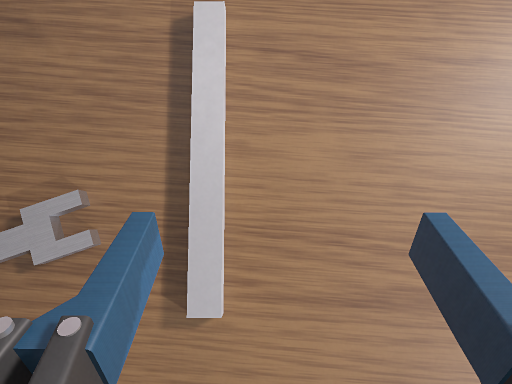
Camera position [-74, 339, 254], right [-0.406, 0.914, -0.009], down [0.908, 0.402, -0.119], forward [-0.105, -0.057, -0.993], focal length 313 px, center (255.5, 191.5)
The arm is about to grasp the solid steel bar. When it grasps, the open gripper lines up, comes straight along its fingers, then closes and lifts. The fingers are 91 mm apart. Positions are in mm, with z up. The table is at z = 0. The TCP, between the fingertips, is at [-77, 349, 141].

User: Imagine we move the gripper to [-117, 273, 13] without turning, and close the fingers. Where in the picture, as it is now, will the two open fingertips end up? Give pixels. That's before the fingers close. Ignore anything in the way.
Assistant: [148, 145] and [262, 145]

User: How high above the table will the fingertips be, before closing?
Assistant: 13 mm

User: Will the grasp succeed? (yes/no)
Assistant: yes

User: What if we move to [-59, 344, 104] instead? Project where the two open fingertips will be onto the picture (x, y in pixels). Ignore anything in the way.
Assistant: [157, 263] and [352, 264]

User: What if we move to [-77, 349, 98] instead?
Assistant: [187, 233] and [371, 233]
